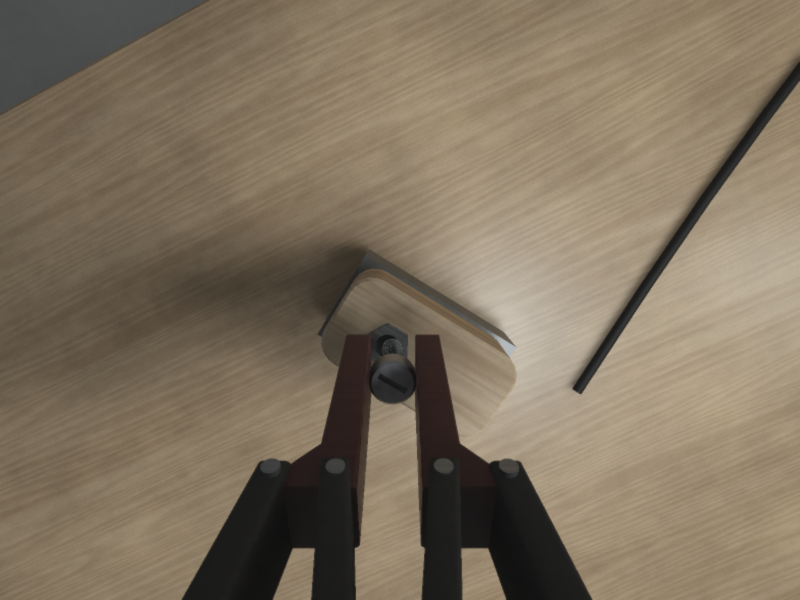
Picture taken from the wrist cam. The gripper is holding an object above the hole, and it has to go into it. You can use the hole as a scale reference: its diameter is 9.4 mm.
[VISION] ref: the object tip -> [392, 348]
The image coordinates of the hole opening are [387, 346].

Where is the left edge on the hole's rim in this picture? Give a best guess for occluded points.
[375, 345]
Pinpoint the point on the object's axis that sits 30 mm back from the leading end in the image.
[392, 377]
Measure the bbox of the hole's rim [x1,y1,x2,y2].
[375, 334, 399, 358]
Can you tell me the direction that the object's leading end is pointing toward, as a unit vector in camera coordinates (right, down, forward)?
[-0.02, -0.23, 0.97]
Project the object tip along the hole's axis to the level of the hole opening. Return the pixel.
[392, 347]
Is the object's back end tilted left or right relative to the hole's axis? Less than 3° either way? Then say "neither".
neither
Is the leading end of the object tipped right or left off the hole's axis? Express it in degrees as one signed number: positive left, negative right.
1
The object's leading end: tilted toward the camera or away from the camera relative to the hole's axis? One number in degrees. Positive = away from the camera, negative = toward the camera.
-3
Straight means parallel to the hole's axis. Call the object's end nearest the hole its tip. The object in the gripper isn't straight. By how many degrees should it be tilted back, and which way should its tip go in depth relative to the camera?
3°, tip away from the camera
